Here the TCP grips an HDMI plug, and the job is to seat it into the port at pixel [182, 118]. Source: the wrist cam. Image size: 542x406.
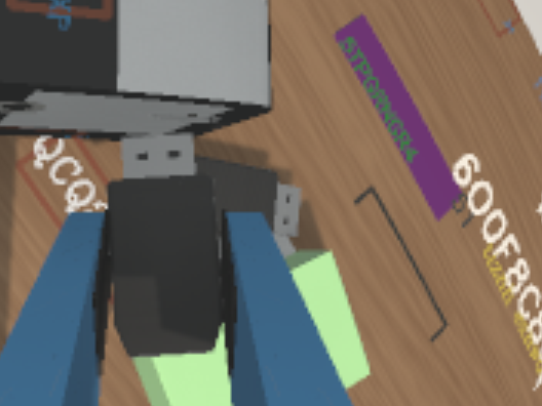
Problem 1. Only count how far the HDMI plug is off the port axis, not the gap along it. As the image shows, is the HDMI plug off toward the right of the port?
No
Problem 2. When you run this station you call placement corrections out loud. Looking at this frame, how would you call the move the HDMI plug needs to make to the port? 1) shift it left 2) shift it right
2
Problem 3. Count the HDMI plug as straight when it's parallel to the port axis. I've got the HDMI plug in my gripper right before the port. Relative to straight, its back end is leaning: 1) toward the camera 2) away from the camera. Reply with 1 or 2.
1
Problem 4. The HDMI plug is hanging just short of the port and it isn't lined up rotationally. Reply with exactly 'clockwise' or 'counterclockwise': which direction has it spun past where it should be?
counterclockwise
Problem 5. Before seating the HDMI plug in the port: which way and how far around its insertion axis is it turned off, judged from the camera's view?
counterclockwise 24°
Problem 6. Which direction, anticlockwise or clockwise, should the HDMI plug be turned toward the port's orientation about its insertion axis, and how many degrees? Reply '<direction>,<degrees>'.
clockwise,24
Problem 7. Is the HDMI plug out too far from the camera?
No
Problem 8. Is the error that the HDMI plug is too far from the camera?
No
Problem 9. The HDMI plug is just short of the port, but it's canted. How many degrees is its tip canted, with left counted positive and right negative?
+4°
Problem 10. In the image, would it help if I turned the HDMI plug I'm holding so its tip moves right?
Yes
